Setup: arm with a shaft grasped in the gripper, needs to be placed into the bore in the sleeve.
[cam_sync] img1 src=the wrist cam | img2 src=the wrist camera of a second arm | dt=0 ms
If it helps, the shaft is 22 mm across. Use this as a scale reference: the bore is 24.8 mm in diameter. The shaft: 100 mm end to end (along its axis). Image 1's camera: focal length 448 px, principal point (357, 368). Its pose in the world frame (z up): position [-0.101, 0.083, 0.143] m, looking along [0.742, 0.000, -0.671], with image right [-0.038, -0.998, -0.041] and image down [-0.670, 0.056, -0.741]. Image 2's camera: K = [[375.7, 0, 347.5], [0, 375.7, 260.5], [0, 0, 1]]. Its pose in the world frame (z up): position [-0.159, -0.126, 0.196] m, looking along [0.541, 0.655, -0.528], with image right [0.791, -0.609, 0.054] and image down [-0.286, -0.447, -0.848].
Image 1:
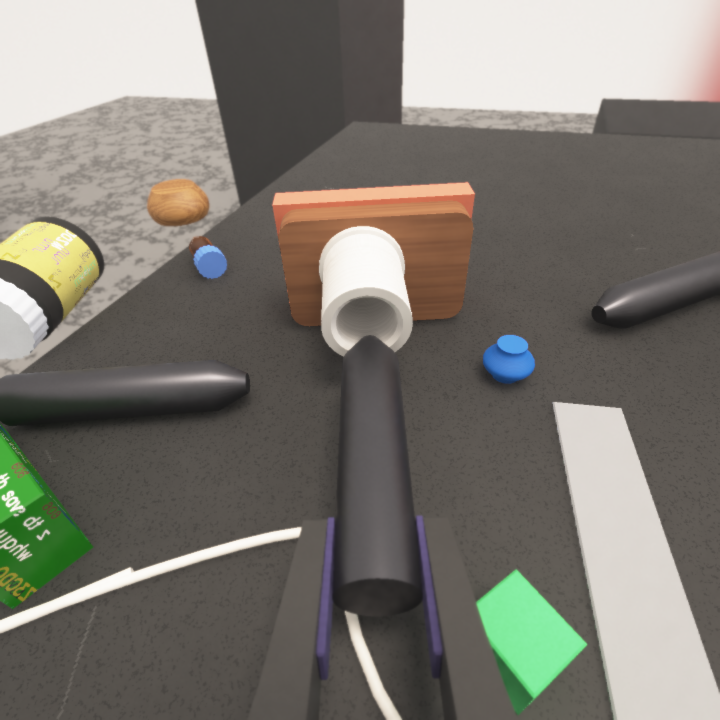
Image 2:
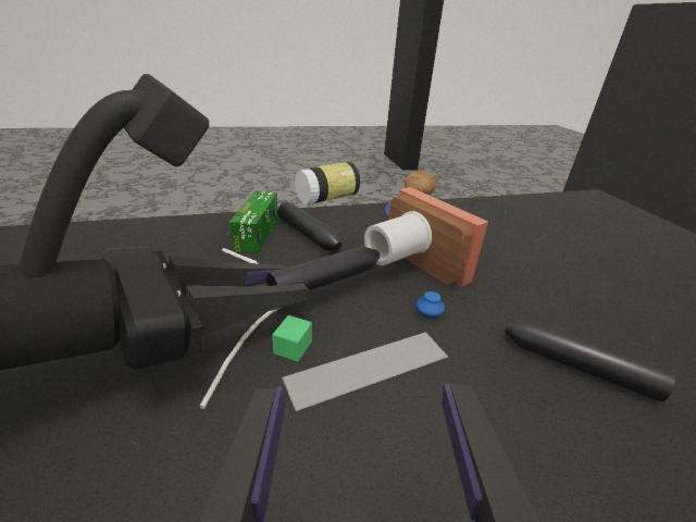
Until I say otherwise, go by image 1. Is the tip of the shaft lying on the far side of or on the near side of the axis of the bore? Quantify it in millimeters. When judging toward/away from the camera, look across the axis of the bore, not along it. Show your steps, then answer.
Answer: Image 1: leading end at (369, 343), bore at (367, 326)
Image 2: leading end at (376, 254), bore at (377, 245)
Let g be the gap along the axis, d the offset away from image 1's camera, and s the offset to the right in image 1
s ≈ 0.5 mm
In image 1 it looks 7.1 mm out along the axis: 0.6 g + 0.8 d = 7.1
In image 2 it looks 7.3 mm across the axis (down is positive): 0.81 d + 0.58 s = 7.3
Solving: g = 0.3 mm, d = 8.7 mm
Answer: Far side, 8.7 mm
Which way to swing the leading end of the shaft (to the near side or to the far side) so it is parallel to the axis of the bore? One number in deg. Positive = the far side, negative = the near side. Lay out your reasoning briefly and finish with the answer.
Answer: Leading end at (369, 343)
50 mm back along its center line: (372, 438)
If it were straight, that would be at (378, 439)
The difference has a component of 2.2 px to the near side
At about 1.95 px/mm, that's 2.2 / 1.95 = 1.1 mm
Its tail end leans asin(1.1 / 50) = 1° that way, so its leading end points to the far side
Answer: -1
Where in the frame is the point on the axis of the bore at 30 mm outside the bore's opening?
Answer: (371, 378)
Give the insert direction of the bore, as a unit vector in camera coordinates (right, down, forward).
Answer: [-0.04, -0.67, 0.74]
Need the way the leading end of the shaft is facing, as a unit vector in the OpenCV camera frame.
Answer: [0.00, -0.66, 0.75]
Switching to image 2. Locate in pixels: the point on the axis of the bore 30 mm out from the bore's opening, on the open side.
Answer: (350, 255)
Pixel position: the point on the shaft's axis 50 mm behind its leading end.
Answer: (329, 269)
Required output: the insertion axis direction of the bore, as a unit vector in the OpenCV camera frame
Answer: [0.79, -0.29, 0.54]
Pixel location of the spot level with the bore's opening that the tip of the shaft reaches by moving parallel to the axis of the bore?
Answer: (377, 254)
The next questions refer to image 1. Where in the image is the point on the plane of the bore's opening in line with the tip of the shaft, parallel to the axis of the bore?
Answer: (369, 343)
